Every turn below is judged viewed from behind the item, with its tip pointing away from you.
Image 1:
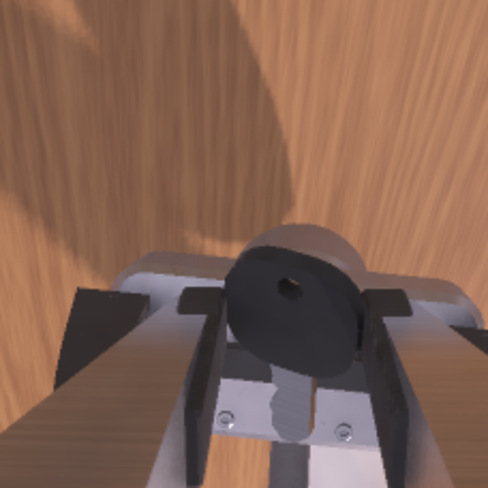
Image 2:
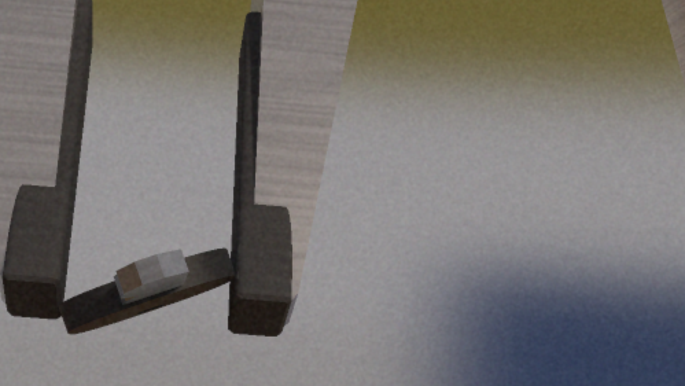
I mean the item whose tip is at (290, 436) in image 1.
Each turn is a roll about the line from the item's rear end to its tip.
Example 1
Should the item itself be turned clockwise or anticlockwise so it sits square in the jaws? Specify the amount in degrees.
23 degrees anticlockwise
